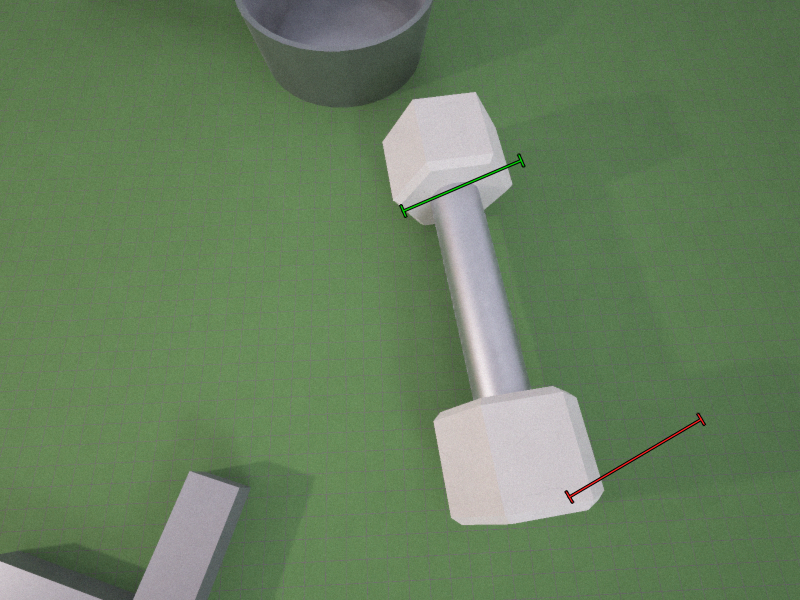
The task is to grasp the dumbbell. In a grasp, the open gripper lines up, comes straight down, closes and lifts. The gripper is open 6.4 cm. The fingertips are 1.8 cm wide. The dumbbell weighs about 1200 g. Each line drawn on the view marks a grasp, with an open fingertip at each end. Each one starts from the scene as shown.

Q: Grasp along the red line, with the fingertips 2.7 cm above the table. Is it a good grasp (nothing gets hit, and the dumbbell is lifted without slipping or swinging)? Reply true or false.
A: false

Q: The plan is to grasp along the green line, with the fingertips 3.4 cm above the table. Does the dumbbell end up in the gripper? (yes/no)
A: no
